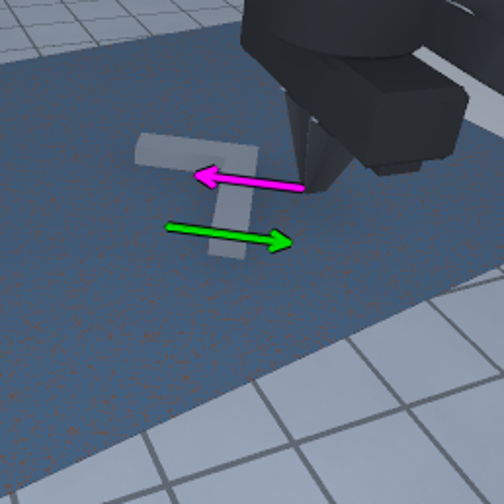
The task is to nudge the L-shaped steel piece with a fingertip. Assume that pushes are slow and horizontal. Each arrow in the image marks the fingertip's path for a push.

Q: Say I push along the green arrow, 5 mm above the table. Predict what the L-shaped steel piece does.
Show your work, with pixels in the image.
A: The push goes from (168, 226) to (288, 242).
In the image, it goes mostly right.
The center of mass is at (215, 179).
The push's line passes below the center of mass.
Pushing right, below the center of mass, turns it counterclockwise.
Answer: It slides, and turns counterclockwise by about 35° (seen from above).
